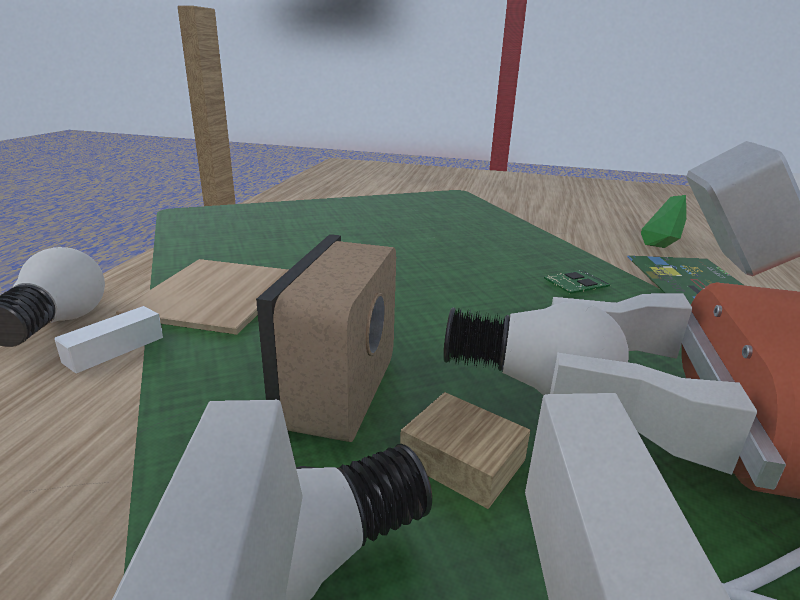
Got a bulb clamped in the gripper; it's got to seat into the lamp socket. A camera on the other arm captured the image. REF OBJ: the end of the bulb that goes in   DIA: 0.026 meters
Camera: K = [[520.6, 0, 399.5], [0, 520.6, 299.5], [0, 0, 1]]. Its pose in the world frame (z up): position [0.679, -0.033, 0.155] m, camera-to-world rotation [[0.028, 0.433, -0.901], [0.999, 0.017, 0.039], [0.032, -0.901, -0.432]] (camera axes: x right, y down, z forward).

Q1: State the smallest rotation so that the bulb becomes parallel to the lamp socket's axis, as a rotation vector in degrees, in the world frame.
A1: [0, 0, 0]
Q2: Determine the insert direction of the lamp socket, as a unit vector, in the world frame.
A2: [-0.25, -0.97, 0.00]
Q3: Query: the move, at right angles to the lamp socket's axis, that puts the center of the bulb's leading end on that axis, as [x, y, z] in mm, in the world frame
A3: [0.0, 0.0, 0.2]
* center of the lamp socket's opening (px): (377, 324)
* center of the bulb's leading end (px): (447, 334)
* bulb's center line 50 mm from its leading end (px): (562, 351)
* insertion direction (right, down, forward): [-0.97, -0.13, 0.19]
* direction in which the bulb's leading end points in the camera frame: [-0.97, -0.13, 0.19]
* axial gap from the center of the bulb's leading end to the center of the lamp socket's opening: 32.8 mm
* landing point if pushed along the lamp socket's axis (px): (377, 324)
